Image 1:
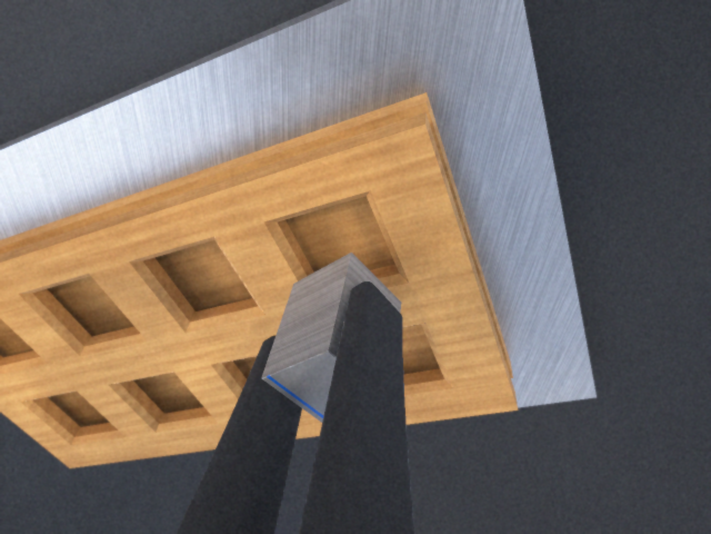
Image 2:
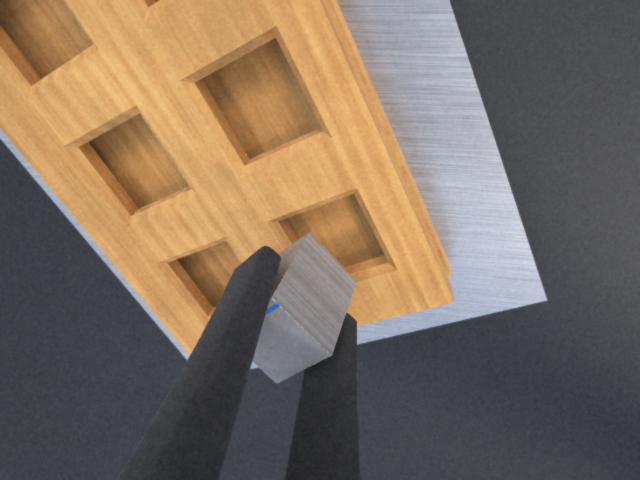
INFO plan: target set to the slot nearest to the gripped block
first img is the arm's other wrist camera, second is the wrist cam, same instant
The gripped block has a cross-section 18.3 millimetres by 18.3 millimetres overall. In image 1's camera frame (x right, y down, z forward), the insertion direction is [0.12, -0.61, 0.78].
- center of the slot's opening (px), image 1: (338, 253)
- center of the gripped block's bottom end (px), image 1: (347, 292)
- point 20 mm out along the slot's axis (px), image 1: (323, 308)
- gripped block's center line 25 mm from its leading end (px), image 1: (327, 381)
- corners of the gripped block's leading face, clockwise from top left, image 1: (293, 283), (351, 251), (401, 301), (343, 327)
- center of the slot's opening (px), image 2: (332, 246)
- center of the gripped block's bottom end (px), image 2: (309, 272)
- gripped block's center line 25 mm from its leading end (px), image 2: (277, 337)
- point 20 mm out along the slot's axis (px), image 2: (319, 292)
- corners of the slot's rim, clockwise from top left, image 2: (276, 225), (352, 197), (388, 266), (314, 288)
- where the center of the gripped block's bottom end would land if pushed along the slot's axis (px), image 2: (315, 255)
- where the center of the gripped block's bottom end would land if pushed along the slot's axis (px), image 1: (351, 271)

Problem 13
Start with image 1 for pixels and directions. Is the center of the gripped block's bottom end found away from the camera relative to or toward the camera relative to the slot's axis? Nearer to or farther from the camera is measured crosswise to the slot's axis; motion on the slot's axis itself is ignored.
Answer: away

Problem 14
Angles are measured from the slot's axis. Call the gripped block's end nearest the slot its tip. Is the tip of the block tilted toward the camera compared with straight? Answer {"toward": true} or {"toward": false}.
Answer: {"toward": true}

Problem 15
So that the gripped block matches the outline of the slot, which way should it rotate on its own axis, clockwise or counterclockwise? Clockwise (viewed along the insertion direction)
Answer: clockwise

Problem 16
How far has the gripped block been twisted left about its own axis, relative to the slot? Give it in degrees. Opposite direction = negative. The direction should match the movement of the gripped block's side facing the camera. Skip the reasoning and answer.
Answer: 17

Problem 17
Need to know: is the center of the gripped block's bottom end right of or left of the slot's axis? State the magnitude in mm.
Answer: right, 4.3 mm

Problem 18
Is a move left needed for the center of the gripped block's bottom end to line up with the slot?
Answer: yes
